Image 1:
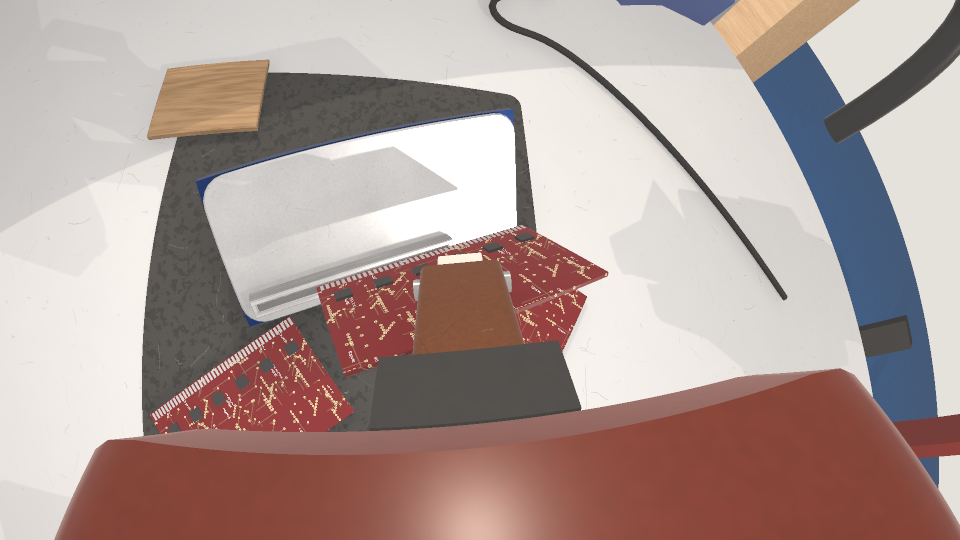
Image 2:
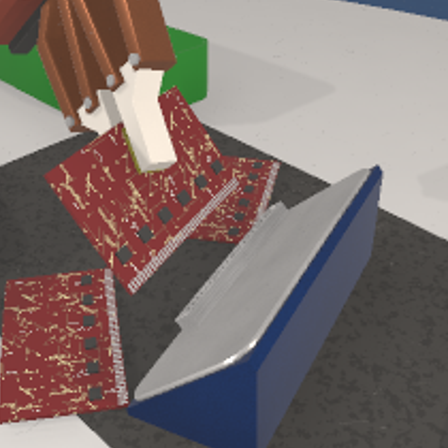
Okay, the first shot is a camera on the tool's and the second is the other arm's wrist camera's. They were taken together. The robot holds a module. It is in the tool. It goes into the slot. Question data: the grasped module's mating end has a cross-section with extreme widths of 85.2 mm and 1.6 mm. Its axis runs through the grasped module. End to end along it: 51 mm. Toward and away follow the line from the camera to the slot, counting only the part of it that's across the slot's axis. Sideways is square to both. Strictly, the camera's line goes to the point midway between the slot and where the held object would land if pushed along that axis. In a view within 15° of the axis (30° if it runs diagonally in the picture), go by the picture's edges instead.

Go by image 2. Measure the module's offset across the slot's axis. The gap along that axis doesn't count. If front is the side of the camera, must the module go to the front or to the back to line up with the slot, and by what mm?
To the back, 27.7 mm.
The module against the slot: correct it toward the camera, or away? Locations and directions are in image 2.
away
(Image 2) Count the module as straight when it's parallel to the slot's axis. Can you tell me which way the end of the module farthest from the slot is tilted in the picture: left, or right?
Right
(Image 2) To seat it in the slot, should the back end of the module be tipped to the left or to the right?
left
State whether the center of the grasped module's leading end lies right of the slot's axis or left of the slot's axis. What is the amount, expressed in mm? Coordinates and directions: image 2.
8.0 mm left
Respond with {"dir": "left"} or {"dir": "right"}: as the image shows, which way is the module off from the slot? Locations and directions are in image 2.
{"dir": "left"}
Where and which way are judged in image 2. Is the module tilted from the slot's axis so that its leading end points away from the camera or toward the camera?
away
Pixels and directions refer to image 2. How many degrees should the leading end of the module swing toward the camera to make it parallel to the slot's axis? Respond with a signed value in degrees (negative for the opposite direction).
3
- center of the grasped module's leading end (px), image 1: (426, 254)
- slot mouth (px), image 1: (355, 277)
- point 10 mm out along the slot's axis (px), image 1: (361, 289)
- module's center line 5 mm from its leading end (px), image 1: (431, 259)
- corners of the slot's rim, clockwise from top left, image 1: (257, 305), (447, 245), (448, 252), (260, 312)
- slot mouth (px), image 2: (232, 253)
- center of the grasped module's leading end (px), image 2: (191, 233)
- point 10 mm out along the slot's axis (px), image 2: (218, 236)
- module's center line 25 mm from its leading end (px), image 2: (154, 180)
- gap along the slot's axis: 21.9 mm
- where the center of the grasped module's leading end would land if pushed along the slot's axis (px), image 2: (225, 276)
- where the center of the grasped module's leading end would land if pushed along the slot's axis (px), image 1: (407, 233)
